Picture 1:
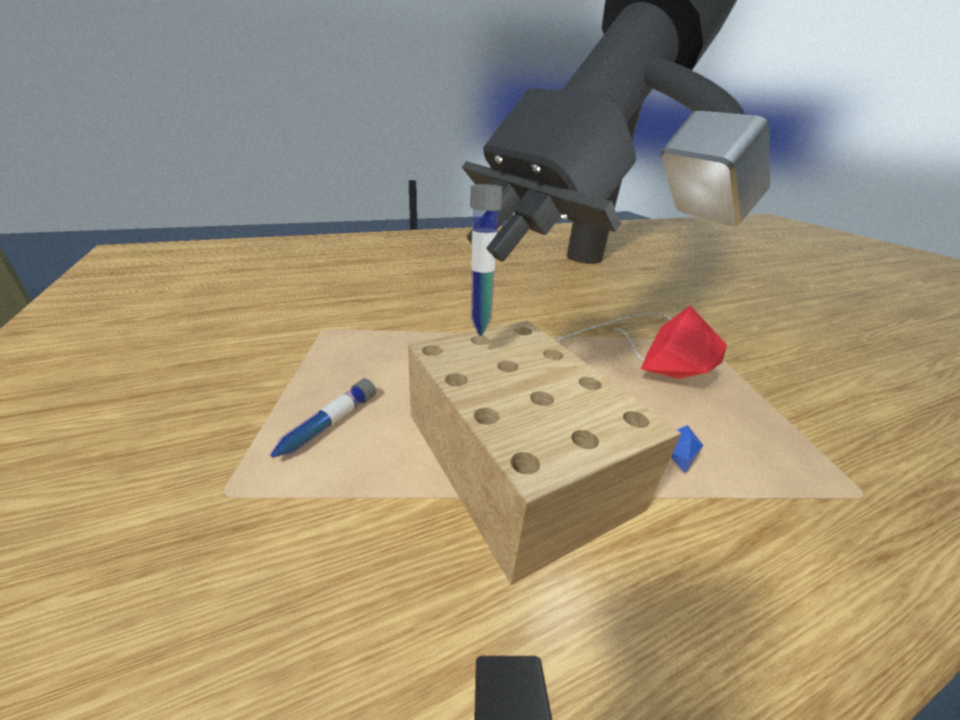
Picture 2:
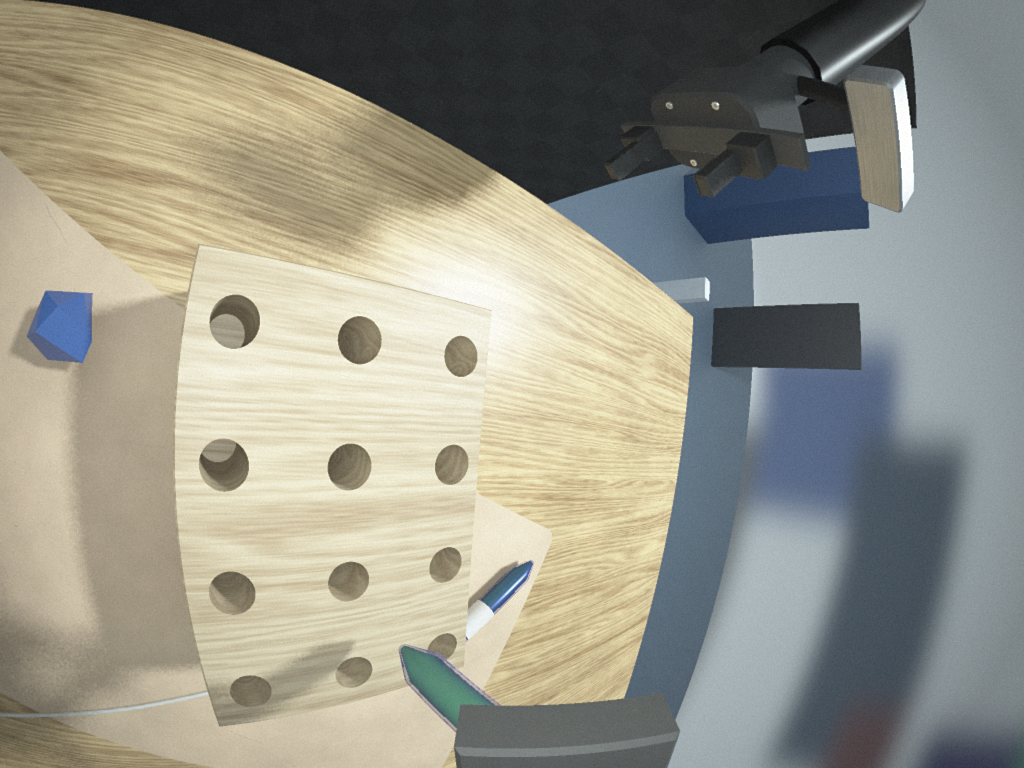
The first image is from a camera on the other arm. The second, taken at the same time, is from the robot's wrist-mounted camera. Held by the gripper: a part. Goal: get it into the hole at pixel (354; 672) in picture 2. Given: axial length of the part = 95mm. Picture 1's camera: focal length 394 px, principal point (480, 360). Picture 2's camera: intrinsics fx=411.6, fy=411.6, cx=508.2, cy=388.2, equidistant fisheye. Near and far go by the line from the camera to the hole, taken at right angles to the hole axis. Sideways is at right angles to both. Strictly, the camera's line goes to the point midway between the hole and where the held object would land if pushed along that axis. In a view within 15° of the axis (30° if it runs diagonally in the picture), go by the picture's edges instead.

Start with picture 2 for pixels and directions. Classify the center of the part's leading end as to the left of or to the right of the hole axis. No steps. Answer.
right
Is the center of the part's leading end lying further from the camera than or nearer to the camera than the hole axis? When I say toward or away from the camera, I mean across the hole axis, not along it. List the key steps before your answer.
Picture 2: tip at (403, 648), hole at (354, 672)
Picture 1: tip at (480, 335), hole at (480, 340)
Let g be the gap along the axis, d the offset away from picture 2's camera, and s the offset to the right in picture 2
s ≈ 19.7 mm
In picture 2 it looks 2.1 mm out along the axis: 0.69 g + 0.72 d - 0.06 s = 2.1
In picture 1 it looks -0.1 mm across the axis (right is positive): -0.87 d - 0.49 s = -0.1
Solving: g = 16.2 mm, d = -11.0 mm
Answer: nearer
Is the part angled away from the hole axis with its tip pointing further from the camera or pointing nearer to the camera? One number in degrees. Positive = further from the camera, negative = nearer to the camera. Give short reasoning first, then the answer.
Tip at (403, 648)
20 mm back along its center line: (437, 682)
If it were straight, that would be at (437, 680)
The difference has a component of 1.7 px further from the camera
At about 2.07 px/mm, that's 1.7 / 2.07 = 0.8 mm
Its rear end leans asin(0.8 / 20) = 2° that way, so its tip points nearer to the camera
Answer: -2
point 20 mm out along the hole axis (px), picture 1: (481, 316)
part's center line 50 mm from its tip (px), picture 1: (483, 264)
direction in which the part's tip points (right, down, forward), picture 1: [-0.03, 0.86, 0.50]
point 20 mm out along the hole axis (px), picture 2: (379, 704)
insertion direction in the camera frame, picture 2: [-0.68, -0.04, 0.73]
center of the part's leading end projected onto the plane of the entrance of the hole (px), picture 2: (380, 625)
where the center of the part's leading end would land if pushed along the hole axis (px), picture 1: (479, 355)
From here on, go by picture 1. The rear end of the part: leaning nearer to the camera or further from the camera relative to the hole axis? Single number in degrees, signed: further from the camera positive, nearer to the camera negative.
+2
